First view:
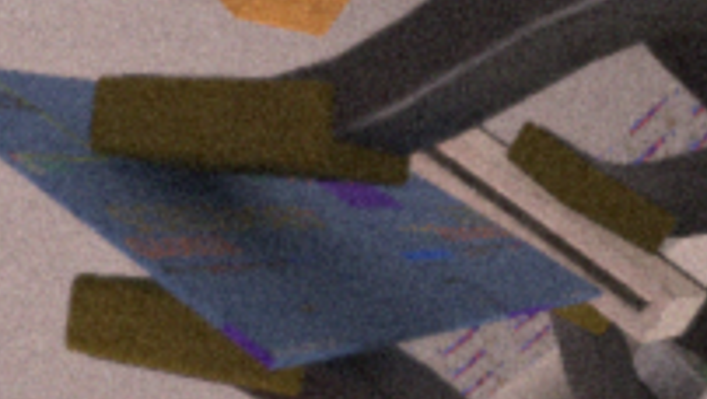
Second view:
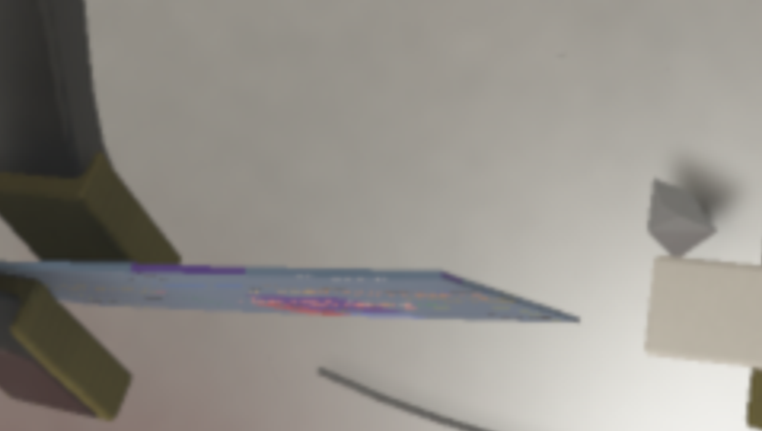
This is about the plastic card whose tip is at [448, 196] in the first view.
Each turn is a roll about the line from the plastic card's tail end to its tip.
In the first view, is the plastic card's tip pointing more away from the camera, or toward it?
away
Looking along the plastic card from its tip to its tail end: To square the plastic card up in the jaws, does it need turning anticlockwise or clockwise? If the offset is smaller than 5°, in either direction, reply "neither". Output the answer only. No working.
clockwise
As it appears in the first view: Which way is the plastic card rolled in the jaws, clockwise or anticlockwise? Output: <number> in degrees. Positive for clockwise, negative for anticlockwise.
25
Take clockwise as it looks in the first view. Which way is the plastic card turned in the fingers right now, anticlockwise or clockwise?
clockwise
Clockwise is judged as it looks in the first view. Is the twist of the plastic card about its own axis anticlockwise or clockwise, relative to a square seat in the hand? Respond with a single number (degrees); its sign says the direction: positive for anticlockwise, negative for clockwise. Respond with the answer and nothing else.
-25
